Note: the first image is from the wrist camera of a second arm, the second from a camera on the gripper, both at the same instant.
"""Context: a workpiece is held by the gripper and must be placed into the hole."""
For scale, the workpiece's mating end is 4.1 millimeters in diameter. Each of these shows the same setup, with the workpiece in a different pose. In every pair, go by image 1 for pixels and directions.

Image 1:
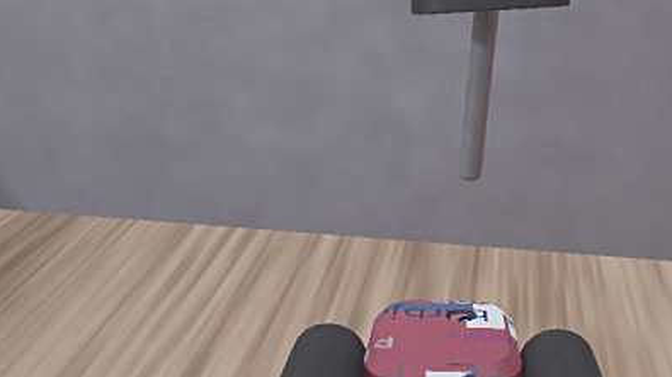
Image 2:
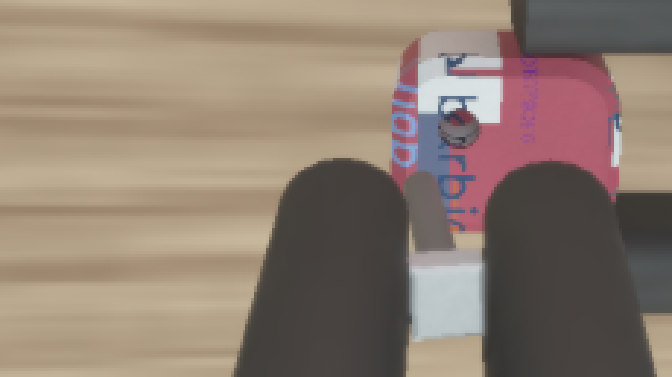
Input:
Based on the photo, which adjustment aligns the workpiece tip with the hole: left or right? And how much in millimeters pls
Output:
left, 0.7 mm

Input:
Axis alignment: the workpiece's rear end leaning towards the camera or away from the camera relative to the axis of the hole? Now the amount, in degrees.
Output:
towards, 4.9°

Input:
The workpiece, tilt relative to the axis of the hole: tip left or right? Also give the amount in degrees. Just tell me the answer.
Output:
left, 4.2°

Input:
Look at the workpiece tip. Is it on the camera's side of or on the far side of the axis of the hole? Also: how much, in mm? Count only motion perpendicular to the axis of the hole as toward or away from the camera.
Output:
far side, 4.7 mm

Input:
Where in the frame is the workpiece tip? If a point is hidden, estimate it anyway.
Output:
(469,178)

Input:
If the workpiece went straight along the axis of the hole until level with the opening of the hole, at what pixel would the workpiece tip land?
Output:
(465,305)

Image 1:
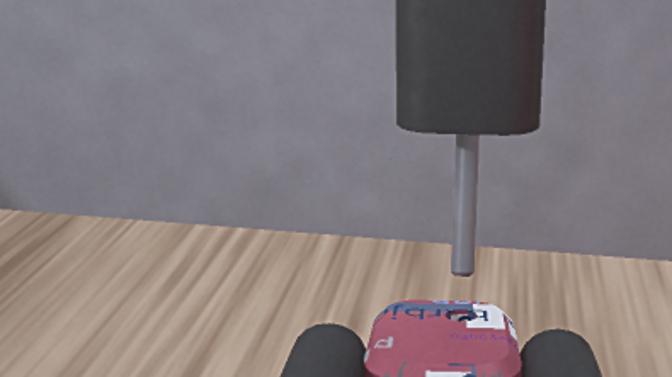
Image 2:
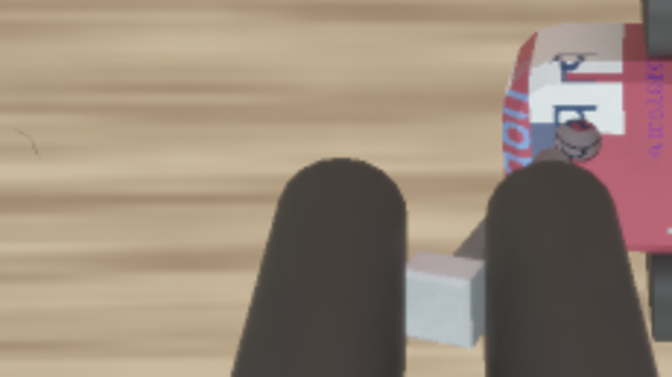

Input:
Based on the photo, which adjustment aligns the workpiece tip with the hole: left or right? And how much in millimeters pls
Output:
0.0 mm

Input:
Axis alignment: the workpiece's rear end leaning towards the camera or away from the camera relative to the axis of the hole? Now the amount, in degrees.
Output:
away, 14.4°

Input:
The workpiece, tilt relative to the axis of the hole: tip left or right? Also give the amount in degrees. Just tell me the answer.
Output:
left, 0.8°

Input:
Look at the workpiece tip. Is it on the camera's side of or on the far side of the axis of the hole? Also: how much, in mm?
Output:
far side, 2.4 mm

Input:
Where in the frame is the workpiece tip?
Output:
(462,275)

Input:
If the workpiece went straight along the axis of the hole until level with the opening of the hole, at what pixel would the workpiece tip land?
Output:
(461,310)

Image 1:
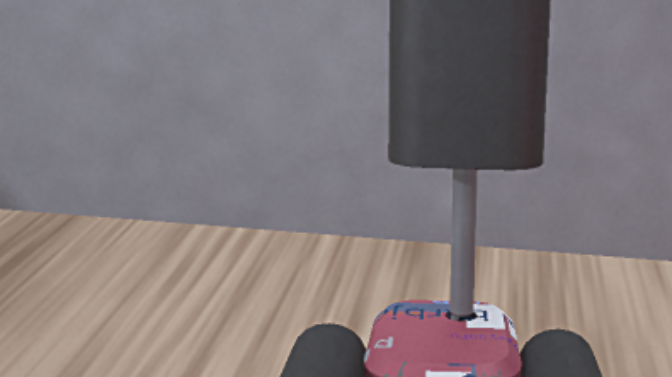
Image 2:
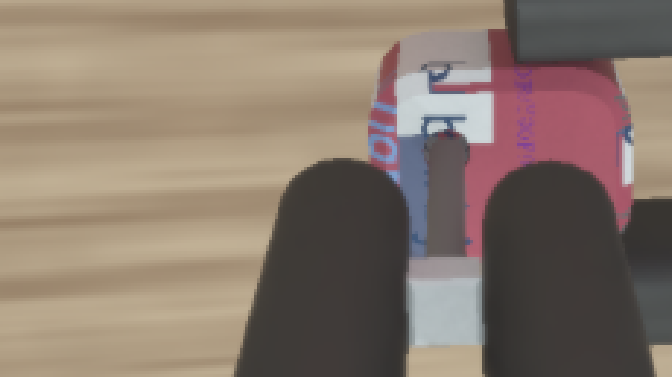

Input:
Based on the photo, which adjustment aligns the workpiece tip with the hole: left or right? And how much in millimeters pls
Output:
0.0 mm

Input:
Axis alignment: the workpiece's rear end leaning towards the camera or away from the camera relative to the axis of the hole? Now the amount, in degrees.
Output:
0.0°

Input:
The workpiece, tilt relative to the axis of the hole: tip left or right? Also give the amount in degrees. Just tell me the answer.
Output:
0.0°

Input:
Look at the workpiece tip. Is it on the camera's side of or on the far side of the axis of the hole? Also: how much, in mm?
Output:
0.0 mm

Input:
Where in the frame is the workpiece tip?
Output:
(461,314)

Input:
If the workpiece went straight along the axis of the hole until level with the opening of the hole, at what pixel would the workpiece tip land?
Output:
(461,315)

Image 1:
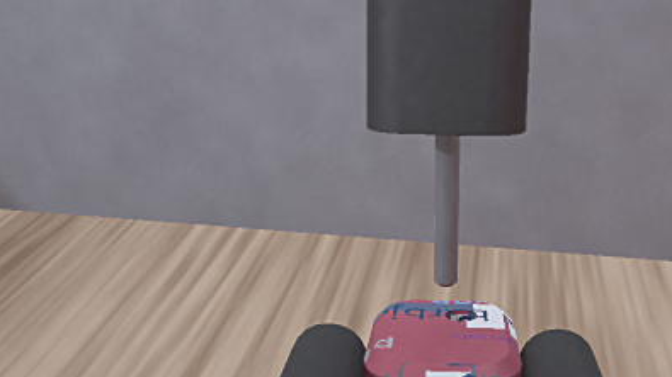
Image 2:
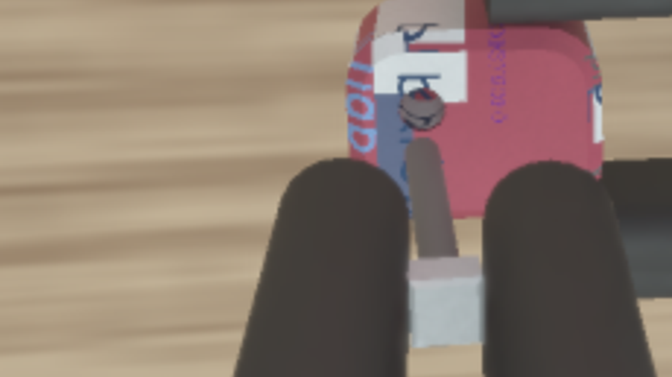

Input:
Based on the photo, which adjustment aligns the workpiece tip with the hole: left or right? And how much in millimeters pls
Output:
right, 2.8 mm

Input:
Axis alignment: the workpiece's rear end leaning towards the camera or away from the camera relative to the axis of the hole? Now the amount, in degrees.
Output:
towards, 4.9°

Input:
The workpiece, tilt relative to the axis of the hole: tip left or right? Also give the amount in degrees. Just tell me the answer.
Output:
right, 0.4°

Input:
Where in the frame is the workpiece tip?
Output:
(445,283)

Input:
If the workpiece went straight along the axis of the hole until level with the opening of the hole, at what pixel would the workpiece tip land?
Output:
(444,315)
